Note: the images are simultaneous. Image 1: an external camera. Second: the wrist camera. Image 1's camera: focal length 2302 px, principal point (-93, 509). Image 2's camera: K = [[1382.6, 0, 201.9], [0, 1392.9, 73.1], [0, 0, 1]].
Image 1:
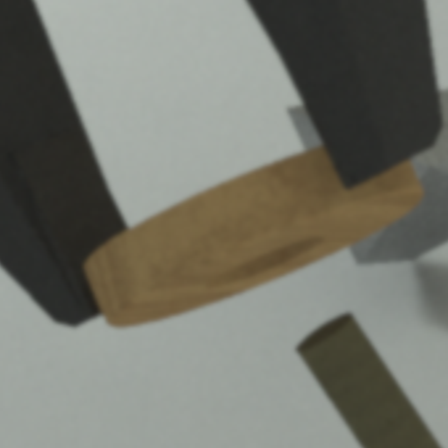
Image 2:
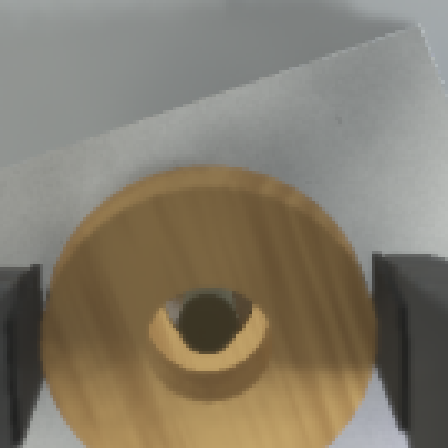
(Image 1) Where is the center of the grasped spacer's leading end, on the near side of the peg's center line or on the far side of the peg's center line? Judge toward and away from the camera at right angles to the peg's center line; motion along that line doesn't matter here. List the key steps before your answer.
Leading end at (264, 262), peg at (323, 331)
Gap along the axis ≈ 9.5 mm
Pushed straight on, it lands at (316, 340)
Its miss has a component of 2.9 px to the near side
Scale that way ≈ 2.24 px/mm
Offset = 2.9 / 2.24 = 1.3 mm
So: near side
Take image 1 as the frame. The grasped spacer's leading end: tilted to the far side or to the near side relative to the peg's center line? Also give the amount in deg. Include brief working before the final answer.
If it were straight, the grasped spacer would be seen about 79° from end-on
It's seen about 97° from end-on
Its tail end leans 97 - 79 = 18° to the far side, so its leading end points to the near side
So: near side, 18°
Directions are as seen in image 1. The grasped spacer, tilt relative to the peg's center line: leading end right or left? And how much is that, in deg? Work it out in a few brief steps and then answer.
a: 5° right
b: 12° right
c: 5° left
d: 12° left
Leading end at (264, 262)
10 mm back along its center line: (227, 170)
If it were straight, that would be at (209, 180)
The difference has a component of 20.6 px right
At about 10.27 px/mm, that's 20.6 / 10.27 = 2.0 mm
Its tail end leans asin(2.0 / 10) = 12° that way, so its leading end points left
So: d
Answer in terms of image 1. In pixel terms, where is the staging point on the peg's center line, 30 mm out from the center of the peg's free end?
(157, 84)
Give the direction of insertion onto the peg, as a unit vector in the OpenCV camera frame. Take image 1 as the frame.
[0.58, 0.80, 0.18]
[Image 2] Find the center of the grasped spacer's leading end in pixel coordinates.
(207, 316)
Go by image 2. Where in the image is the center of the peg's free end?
(207, 324)
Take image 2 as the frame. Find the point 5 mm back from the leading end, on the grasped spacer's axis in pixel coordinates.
(209, 339)
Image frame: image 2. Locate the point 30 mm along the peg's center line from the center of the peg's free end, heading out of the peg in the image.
(206, 355)
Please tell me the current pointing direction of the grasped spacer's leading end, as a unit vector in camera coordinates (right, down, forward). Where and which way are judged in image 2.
[-0.03, -0.28, 0.96]
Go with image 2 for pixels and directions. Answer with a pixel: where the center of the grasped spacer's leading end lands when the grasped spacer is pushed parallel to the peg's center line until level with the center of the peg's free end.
(207, 309)
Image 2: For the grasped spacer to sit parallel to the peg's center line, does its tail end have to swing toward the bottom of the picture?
no
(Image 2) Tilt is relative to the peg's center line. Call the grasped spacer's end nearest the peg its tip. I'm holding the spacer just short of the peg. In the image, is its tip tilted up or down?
Up
